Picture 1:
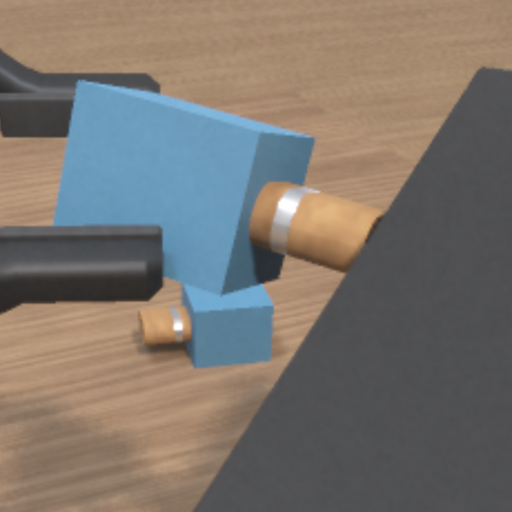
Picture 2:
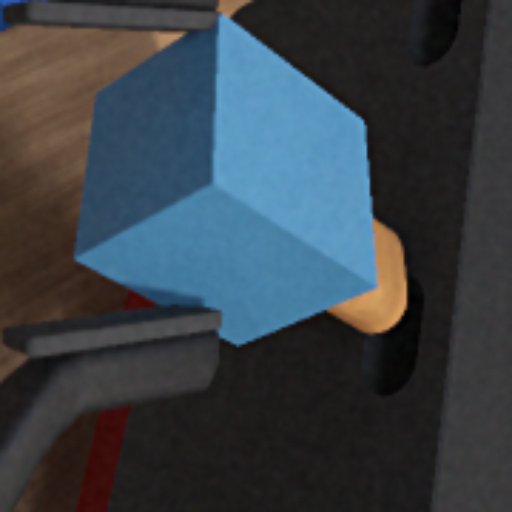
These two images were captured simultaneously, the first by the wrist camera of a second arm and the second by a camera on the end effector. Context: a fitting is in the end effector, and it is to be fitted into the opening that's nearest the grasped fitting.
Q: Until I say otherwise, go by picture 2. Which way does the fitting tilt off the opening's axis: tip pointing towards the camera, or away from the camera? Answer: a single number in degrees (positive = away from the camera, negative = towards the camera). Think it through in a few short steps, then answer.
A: If it were straight, the fitting would be seen about 48° from end-on
It's seen about 45° from end-on
Its back end leans 48 - 45 = 3° towards the camera, so its tip points away from the camera
Final answer: +3

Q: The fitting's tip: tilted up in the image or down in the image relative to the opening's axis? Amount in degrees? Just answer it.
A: 6° down

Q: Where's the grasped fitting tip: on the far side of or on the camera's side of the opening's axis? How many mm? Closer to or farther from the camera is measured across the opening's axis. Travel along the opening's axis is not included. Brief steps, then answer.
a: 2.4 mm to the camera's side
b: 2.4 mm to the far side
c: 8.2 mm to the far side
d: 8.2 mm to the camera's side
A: Picture 2: tip at (379, 281), opening at (392, 333)
Picture 1: tip at (375, 245), opening at (389, 265)
Let g be the gap along the axis, d the offset away from picture 2's camera, and s the offset downward in picture 2
s ≈ -5.5 mm
In picture 2 it looks 3.9 mm out along the axis: 0.73 g + 0.69 d + 0.02 s = 3.9
In picture 1 it looks 2.3 mm out along the axis: 0.99 g - 0.11 d + 0.11 s = 2.3
Solving: g = 3.2 mm, d = 2.4 mm
Final answer: b

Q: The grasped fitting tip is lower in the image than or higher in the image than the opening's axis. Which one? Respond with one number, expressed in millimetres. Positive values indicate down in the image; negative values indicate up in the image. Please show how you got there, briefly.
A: Tip at (379, 281), opening at (392, 333)
Gap along the axis ≈ 3.3 mm
Pushed straight in, it lands at (396, 289)
Its miss has a component of 42.1 px up in the image
Scale that way ≈ 7.62 px/mm
Offset = 42.1 / 7.62 = 5.5 mm
Final answer: -5.5

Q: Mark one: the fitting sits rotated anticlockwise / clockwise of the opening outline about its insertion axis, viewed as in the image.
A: anticlockwise

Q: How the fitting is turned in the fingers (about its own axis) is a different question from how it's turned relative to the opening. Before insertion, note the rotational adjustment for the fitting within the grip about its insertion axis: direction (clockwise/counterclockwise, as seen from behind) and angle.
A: Clockwise, 30°

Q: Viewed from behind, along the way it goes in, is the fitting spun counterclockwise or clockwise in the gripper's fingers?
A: counterclockwise
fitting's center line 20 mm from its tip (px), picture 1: (242, 204)
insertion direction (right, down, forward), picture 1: [0.94, 0.23, -0.25]
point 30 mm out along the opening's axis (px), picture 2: (215, 258)
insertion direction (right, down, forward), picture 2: [0.79, 0.39, 0.47]
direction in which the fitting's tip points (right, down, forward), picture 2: [0.71, 0.48, 0.51]
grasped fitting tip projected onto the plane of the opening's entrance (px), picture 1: (399, 249)

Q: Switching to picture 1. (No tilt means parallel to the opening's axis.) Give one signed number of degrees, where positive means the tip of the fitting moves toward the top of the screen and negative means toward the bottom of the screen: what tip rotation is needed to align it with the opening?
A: 7

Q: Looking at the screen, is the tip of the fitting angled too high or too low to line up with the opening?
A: Too low
